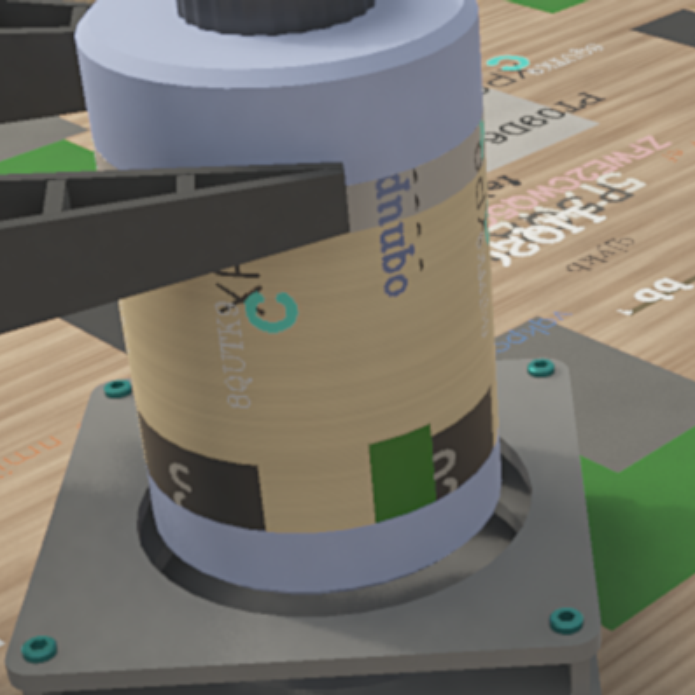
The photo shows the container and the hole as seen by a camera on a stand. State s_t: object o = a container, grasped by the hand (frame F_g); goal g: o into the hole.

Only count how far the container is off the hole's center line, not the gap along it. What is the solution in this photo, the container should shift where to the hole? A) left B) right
B
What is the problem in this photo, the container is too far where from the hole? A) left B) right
A
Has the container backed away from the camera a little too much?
No
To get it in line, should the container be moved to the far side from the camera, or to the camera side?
To the far side from the camera, 3.7 mm.
